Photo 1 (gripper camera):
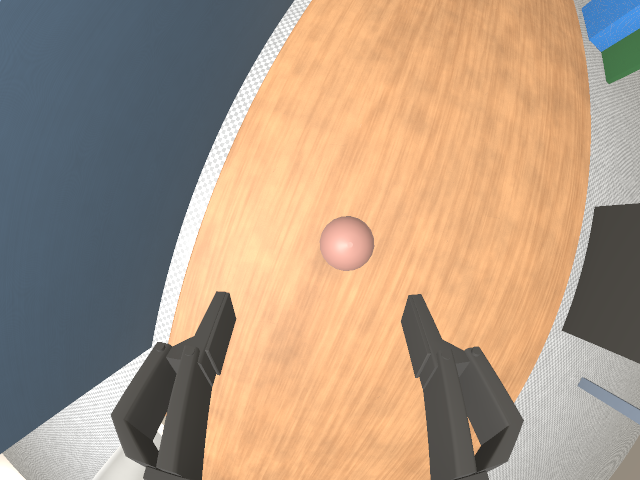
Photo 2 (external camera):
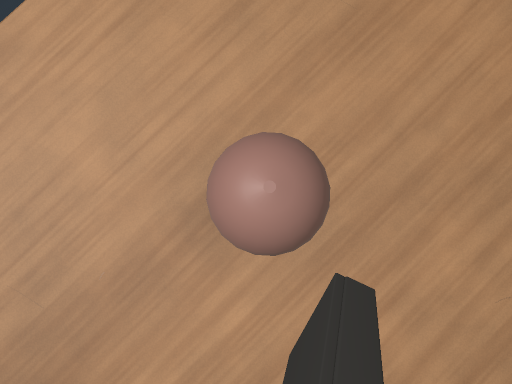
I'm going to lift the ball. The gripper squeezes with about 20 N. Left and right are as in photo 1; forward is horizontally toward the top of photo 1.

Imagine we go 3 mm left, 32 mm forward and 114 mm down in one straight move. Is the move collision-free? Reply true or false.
false
